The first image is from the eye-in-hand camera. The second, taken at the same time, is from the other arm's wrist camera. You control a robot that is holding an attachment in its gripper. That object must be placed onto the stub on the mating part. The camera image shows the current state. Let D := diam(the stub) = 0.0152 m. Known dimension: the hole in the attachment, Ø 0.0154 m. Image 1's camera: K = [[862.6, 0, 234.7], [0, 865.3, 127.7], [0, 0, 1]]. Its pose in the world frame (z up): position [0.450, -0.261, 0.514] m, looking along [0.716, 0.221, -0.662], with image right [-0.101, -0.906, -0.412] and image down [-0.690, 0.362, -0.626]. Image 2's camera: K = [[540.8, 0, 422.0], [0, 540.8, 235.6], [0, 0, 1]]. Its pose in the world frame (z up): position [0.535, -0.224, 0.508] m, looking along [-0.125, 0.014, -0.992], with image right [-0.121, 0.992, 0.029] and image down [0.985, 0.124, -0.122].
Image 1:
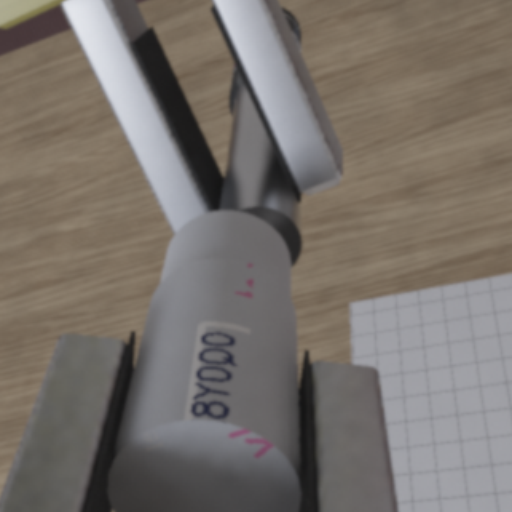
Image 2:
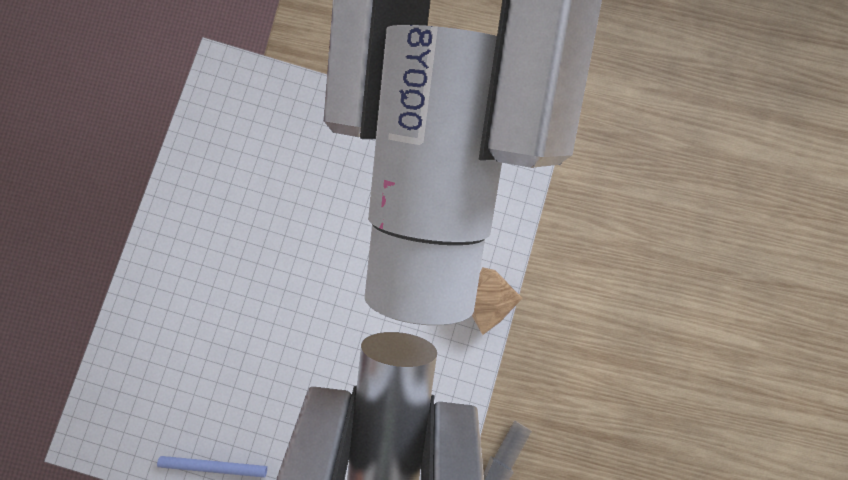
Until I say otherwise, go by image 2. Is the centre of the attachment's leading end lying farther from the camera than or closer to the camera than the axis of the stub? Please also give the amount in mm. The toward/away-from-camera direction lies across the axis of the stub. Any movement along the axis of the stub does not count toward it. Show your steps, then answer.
Image 2: leading end at (419, 303), stub at (399, 348)
Image 1: leading end at (228, 263), stub at (258, 244)
Let g be the gap along the axis, d the offset away from image 2's camera, and s the offset to the right in image 2
s ≈ 2.6 mm
In image 2 it looks 8.4 mm out along the axis: 0.9 g + 0.43 d - 0.01 s = 8.4
In image 1 it looks 3.3 mm out along the axis: 0.54 g + 0.76 d + 0.37 s = 3.3
Solving: g = 11.9 mm, d = -5.4 mm
So: Closer, 5.4 mm
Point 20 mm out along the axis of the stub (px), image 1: (255, 314)
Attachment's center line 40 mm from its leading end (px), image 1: (208, 453)
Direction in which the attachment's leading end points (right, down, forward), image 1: [0.05, -0.42, 0.91]
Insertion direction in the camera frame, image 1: [0.05, -0.42, 0.91]
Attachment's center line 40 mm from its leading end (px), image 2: (448, 76)
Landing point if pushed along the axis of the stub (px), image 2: (411, 362)
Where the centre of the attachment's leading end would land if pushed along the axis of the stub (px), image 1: (232, 224)
